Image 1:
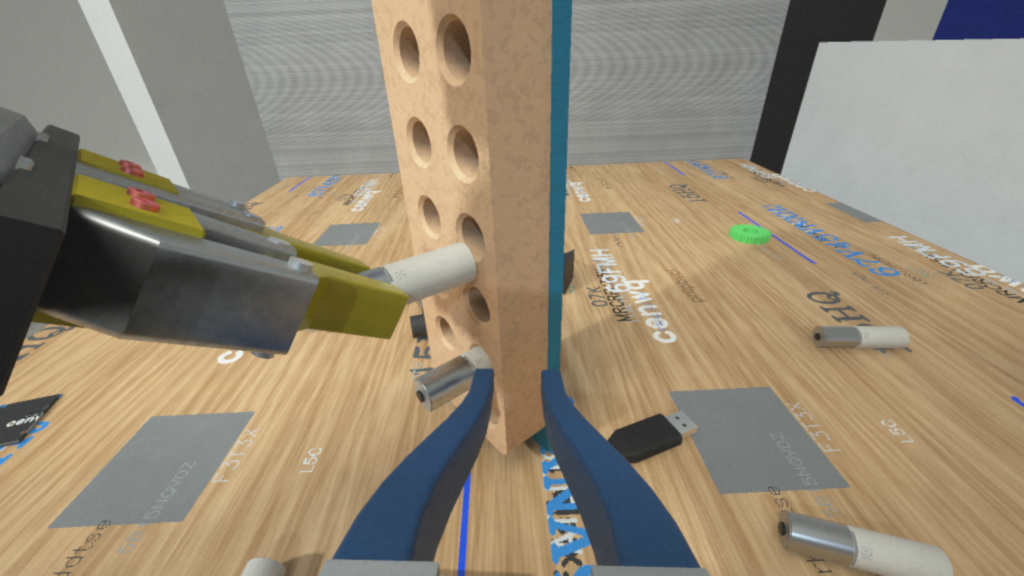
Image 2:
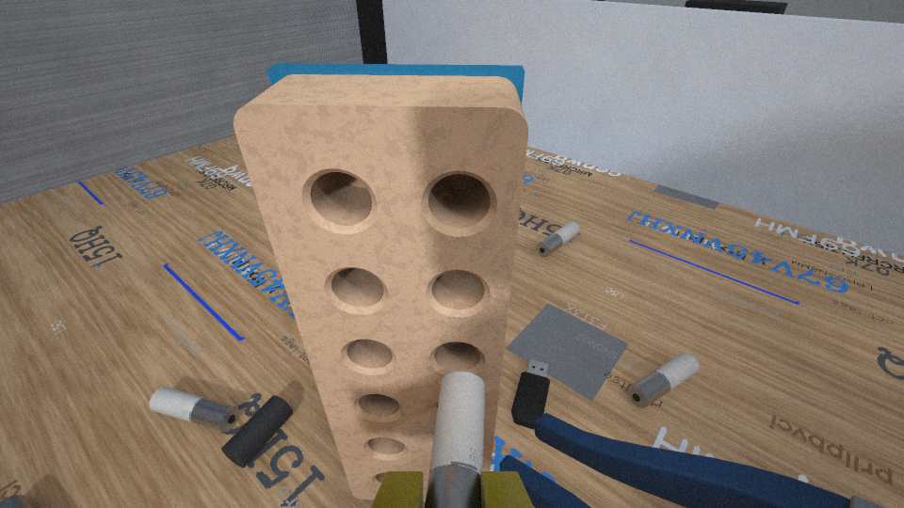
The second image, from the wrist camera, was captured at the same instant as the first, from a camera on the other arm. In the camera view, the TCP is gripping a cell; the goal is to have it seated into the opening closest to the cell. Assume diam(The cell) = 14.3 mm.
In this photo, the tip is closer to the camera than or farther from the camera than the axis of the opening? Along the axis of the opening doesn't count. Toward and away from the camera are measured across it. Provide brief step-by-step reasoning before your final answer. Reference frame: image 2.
Image 2: tip at (462, 384), opening at (457, 360)
Image 1: tip at (466, 261), opening at (469, 238)
Let g be the gap along the axis, d the offset away from image 2's camera, and s the offset to the right in image 2
s ≈ 2.0 mm
In image 2 it looks 7.4 mm out along the axis: 0.78 g + 0.62 d - 0.01 s = 7.4
In image 1 it looks 7.3 mm across the axis (down is positive): 0.89 d + 0.45 s = 7.3
Solving: g = 3.8 mm, d = 7.2 mm
=> Farther
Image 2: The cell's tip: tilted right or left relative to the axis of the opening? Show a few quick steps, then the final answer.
Tip at (462, 384)
30 mm back along its center line: (455, 480)
If it were straight, that would be at (461, 481)
The difference has a component of 5.7 px left
At about 3.79 px/mm, that's 5.7 / 3.79 = 1.5 mm
Its tail end leans asin(1.5 / 30) = 3° that way, so its tip points right
=> Right
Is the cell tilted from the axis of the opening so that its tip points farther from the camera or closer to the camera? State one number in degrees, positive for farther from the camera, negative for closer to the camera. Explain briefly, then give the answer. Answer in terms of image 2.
Tip at (462, 384)
30 mm back along its center line: (455, 480)
If it were straight, that would be at (461, 481)
The difference has a component of 0.1 px closer to the camera
At about 1.77 px/mm, that's 0.1 / 1.77 = 0.1 mm
Its tail end leans asin(0.1 / 30) = 0° that way
=> 0
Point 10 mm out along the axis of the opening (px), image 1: (445, 246)
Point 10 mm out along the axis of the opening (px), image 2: (456, 387)
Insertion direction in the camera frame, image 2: [0.04, -0.60, 0.80]
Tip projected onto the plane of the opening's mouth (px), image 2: (463, 374)
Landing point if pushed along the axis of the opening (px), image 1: (474, 258)
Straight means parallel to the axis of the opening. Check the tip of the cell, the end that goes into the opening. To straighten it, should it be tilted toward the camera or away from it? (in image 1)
Away from it
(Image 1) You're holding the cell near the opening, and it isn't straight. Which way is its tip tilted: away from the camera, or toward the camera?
toward
